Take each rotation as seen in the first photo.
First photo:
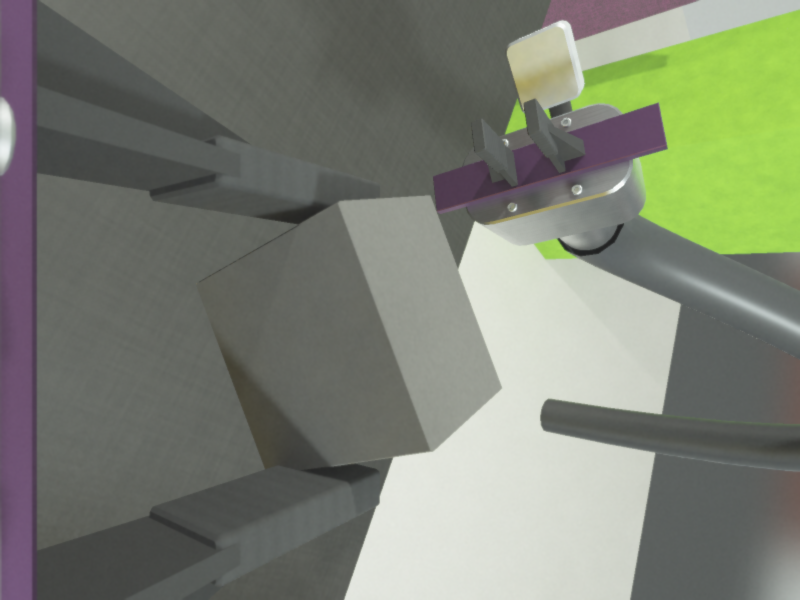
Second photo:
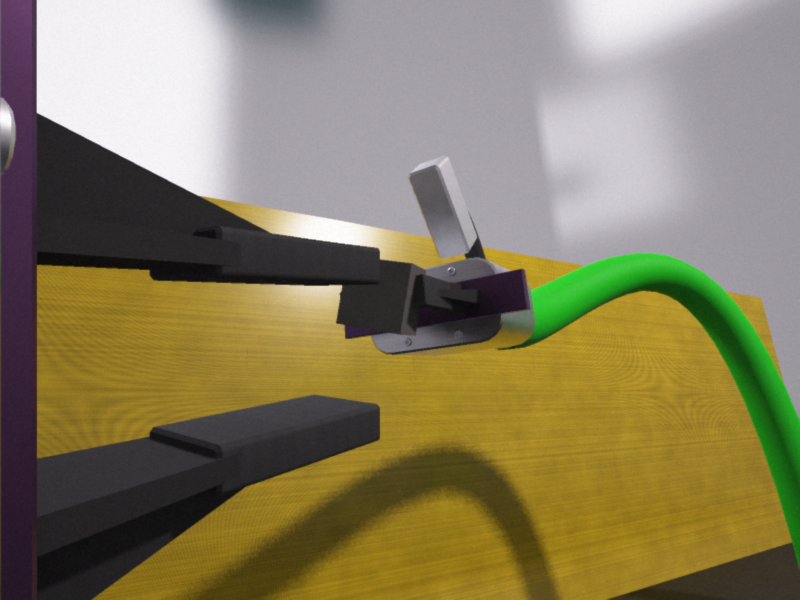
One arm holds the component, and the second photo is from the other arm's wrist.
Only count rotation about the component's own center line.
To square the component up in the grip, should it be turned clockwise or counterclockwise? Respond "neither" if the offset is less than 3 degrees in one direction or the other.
clockwise

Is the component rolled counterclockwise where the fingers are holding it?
yes
